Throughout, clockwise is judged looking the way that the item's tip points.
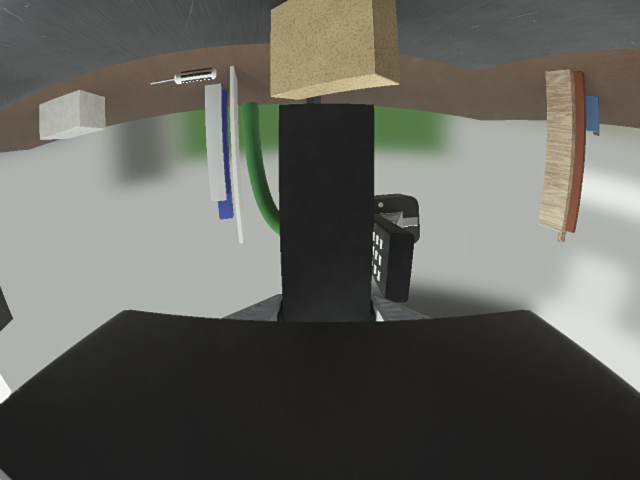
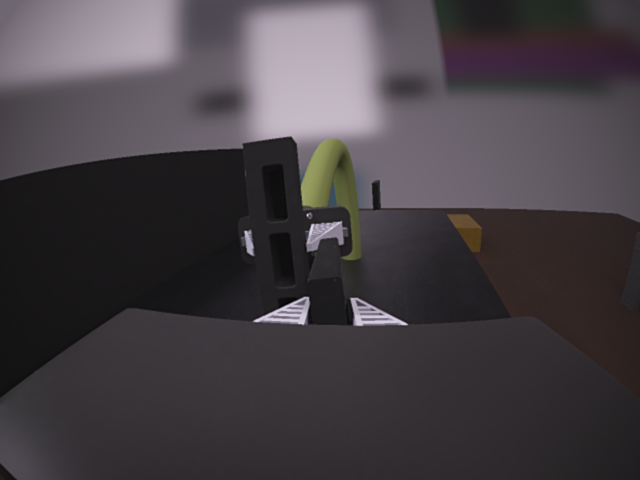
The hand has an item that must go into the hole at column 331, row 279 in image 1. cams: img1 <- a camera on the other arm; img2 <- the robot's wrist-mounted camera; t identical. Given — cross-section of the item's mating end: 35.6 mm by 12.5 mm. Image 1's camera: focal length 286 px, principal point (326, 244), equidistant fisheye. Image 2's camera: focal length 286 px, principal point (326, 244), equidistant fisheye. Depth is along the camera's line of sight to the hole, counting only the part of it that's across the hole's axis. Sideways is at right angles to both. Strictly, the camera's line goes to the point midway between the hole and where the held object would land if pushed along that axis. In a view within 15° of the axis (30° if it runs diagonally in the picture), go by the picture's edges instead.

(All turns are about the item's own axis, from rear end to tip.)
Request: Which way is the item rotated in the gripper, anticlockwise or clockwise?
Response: anticlockwise
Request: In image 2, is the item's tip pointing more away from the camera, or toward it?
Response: away
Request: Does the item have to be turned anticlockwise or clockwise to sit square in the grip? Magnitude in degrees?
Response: 8° clockwise
